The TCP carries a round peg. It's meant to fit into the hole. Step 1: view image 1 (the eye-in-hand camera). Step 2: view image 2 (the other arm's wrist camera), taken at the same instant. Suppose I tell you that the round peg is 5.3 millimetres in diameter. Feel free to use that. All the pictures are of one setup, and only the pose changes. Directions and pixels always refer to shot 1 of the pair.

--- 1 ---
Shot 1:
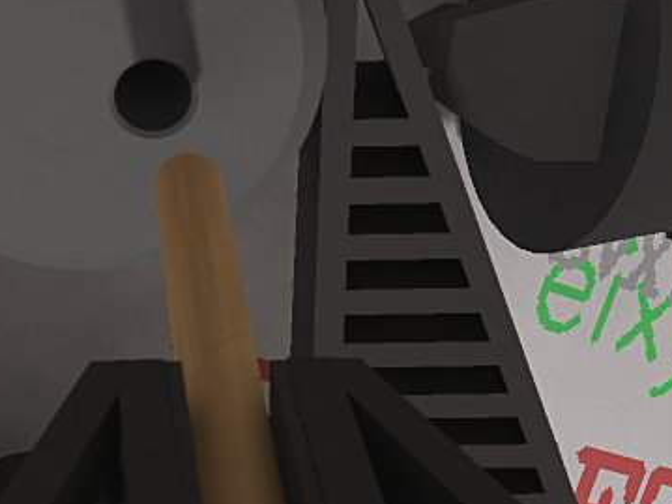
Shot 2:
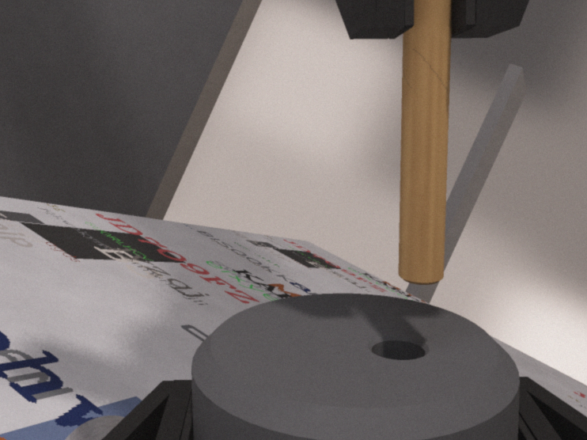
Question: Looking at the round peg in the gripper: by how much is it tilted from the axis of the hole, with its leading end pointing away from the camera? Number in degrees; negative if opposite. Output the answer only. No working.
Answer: -3

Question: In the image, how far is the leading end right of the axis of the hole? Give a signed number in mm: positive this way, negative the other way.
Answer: 1.7
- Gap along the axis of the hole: 9.7 mm

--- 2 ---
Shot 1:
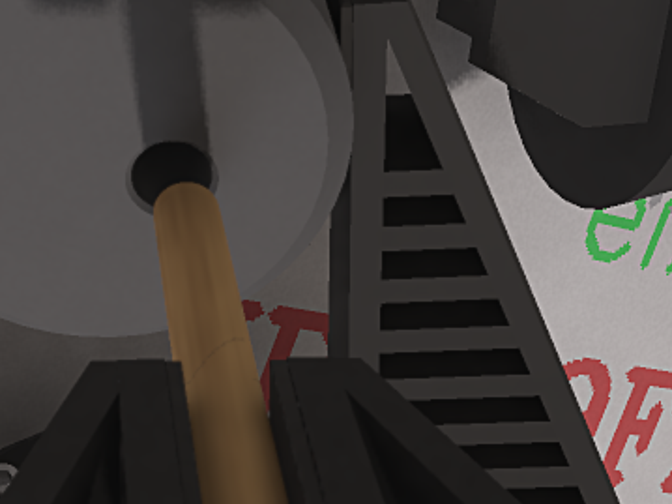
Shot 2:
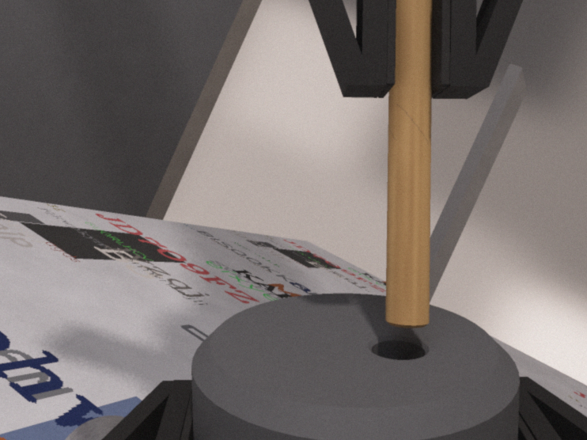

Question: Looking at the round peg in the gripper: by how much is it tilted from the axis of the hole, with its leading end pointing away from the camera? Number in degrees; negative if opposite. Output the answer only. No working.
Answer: 9

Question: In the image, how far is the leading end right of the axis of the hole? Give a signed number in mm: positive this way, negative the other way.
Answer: 0.9
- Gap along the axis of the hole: 3.3 mm
